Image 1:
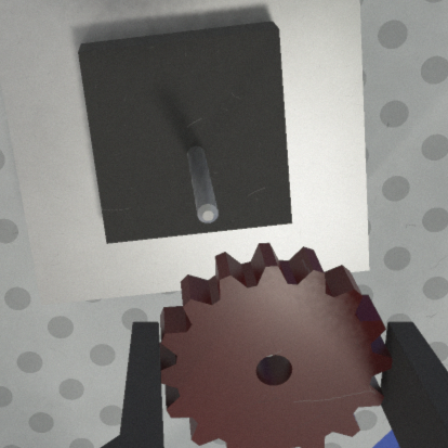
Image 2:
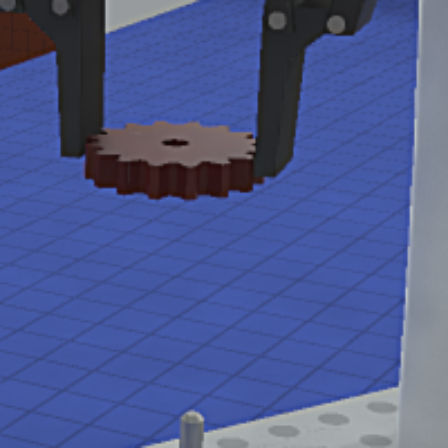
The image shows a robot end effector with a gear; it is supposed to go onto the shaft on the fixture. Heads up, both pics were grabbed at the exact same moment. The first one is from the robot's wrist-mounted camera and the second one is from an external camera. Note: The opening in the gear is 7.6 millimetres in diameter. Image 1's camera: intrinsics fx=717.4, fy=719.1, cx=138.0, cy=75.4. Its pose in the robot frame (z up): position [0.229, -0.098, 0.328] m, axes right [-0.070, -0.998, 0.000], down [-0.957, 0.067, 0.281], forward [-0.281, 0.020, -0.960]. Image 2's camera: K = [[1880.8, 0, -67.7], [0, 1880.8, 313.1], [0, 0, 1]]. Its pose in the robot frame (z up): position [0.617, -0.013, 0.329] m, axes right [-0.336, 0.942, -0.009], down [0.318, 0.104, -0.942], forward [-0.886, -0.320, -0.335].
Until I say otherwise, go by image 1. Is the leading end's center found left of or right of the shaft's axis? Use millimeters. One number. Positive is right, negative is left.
7.4
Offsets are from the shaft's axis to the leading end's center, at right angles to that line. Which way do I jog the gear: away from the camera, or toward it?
away
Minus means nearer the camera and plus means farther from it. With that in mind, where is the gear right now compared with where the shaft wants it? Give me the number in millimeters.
-4.7 mm
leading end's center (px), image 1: (266, 342)
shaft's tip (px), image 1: (208, 215)
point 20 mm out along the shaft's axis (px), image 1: (214, 247)
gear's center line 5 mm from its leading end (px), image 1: (270, 356)
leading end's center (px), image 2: (174, 175)
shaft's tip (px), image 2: (192, 413)
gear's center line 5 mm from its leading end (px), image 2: (174, 158)
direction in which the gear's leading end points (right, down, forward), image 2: [0.01, 0.94, 0.33]
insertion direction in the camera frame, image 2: [0.01, 0.94, 0.33]
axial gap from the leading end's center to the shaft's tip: 72.0 mm
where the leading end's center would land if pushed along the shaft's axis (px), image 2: (165, 418)
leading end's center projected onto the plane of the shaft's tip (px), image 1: (227, 197)
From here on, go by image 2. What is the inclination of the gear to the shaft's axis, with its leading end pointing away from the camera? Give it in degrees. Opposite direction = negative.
0
